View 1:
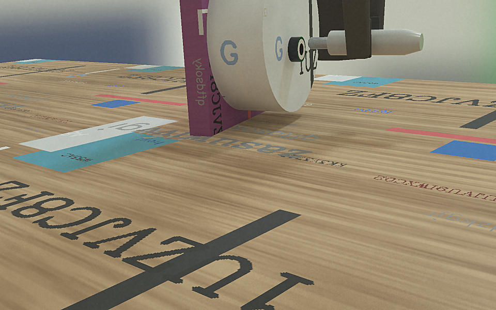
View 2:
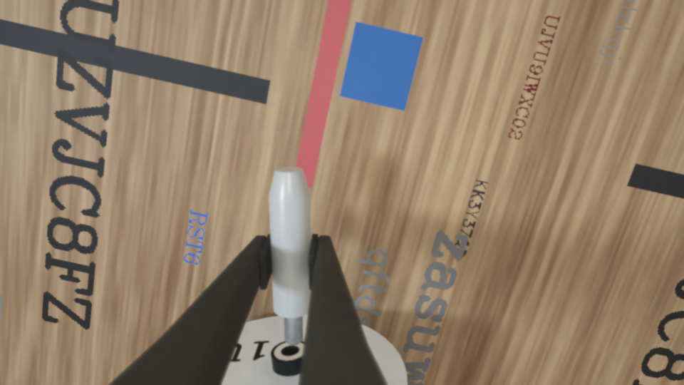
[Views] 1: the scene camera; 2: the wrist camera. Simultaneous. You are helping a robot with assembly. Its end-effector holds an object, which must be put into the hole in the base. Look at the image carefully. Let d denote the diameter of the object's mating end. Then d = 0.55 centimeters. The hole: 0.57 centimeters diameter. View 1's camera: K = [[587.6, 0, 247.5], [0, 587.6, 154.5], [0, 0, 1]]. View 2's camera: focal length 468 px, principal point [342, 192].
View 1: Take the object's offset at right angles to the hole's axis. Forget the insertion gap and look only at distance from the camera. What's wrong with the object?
Too close to the camera.
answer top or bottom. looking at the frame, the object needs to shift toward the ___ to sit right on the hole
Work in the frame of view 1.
bottom
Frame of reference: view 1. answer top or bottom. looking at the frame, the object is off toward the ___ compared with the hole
top
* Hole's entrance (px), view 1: [301, 49]
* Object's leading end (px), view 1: [309, 43]
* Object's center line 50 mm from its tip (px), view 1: [416, 42]
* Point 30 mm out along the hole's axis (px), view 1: [363, 48]
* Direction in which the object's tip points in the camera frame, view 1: [-0.87, -0.08, 0.49]
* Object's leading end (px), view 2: [294, 341]
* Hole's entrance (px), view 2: [290, 350]
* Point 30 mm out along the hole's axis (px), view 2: [279, 259]
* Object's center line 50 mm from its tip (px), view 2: [289, 177]
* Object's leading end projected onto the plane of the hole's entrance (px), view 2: [295, 356]
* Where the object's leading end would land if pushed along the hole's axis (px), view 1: [299, 43]
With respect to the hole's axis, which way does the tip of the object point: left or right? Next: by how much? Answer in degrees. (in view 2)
Left, 4°
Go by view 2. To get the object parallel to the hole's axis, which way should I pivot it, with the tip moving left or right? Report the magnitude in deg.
Right, 4°
